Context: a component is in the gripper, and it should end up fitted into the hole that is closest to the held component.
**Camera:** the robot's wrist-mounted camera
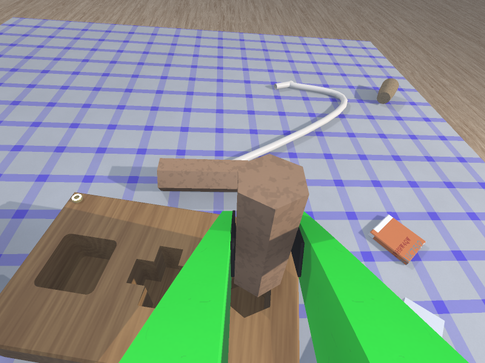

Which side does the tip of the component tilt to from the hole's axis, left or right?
right

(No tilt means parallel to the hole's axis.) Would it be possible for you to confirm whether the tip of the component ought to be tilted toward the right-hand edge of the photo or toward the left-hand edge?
It ought to be tilted toward the left-hand edge.

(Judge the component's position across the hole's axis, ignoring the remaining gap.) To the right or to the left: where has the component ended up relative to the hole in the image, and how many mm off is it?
To the right, 2.1 mm

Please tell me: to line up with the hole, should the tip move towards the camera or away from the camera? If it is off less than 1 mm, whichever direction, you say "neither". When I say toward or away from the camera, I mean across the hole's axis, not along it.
towards

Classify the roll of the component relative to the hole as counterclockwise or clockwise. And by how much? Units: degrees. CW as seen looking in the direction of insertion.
counterclockwise, 7°

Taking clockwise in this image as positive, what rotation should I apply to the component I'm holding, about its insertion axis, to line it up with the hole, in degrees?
+7°
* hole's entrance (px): (247, 289)
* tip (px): (256, 271)
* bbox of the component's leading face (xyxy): [234, 249, 279, 295]
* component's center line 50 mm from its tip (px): (267, 208)
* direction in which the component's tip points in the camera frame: [-0.04, 0.70, 0.71]
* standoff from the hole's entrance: 2.5 mm
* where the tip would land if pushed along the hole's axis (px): (256, 273)
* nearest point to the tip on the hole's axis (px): (248, 287)
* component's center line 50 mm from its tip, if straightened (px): (272, 212)
